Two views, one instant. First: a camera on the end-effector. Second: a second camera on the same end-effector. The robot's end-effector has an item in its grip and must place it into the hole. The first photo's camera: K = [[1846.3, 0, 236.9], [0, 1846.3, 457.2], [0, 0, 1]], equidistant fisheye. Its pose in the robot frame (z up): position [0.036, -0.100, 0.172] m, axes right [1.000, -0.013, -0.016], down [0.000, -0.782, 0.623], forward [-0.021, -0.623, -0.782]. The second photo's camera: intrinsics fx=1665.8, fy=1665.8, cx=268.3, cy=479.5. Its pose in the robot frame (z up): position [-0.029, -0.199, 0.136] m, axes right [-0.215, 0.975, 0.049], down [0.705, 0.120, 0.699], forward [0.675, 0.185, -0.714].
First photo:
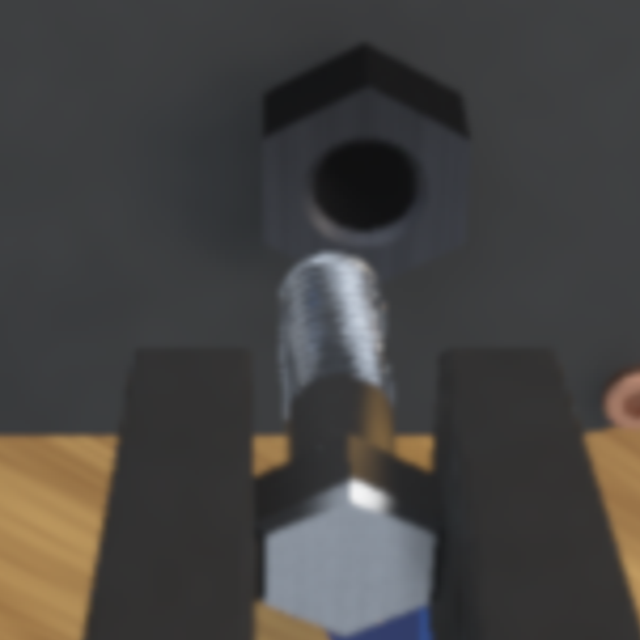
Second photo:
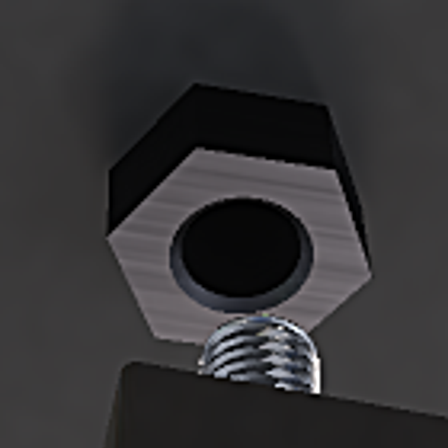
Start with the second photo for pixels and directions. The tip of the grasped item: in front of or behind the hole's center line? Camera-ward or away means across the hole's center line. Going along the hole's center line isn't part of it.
In front

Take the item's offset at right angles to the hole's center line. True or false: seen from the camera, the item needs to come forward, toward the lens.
False

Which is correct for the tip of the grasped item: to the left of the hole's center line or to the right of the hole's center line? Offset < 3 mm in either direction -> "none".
none

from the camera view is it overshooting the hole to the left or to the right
to the right

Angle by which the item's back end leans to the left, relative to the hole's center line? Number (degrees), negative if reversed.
3

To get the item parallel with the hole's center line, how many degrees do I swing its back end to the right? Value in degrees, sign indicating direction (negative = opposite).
3

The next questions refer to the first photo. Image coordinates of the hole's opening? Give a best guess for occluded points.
(365, 192)

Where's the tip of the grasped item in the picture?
(330, 293)

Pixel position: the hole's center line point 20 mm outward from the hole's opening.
(376, 325)

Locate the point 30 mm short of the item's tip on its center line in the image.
(348, 564)

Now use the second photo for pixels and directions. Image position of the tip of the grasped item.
(260, 357)

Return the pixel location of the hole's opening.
(241, 257)

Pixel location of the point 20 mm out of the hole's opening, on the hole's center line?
(253, 439)

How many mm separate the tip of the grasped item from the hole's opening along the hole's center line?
15.5 mm

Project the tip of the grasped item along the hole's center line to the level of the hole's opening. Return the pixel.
(250, 221)

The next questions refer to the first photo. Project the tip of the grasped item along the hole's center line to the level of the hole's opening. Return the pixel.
(326, 193)

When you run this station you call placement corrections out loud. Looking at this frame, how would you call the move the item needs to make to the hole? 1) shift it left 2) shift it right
2

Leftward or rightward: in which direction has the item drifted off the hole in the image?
Leftward
